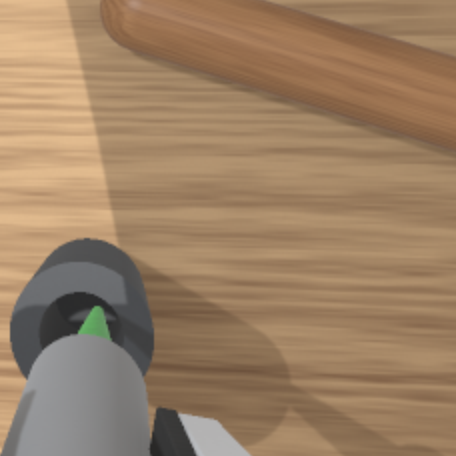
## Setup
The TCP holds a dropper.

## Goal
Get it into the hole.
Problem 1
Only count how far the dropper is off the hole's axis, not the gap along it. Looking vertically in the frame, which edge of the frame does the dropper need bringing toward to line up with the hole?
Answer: The bottom edge
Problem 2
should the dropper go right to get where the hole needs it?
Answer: no
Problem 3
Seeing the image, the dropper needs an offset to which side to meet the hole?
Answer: The left
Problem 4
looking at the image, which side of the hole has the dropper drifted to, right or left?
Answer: right
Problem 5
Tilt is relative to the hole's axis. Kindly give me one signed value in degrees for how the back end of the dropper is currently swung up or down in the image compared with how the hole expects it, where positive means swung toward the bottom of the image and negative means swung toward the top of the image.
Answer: +3.0°
